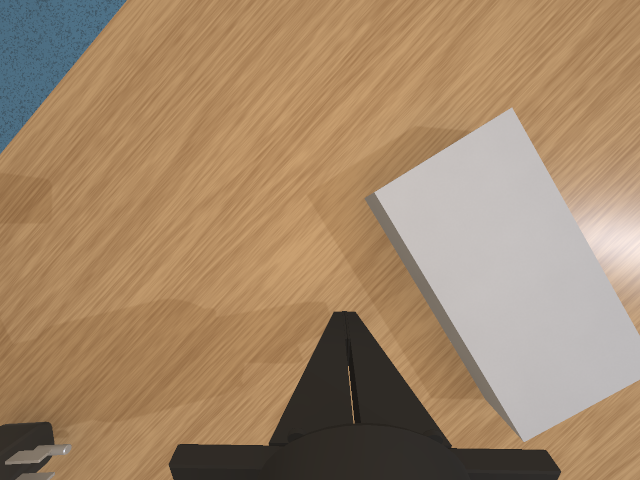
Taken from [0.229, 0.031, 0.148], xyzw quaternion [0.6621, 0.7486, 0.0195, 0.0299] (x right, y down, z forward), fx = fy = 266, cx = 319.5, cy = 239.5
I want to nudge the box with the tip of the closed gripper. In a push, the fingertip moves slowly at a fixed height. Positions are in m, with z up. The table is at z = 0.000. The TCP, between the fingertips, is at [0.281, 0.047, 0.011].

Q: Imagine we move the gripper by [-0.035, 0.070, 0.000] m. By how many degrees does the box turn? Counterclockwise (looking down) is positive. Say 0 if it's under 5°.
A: 0
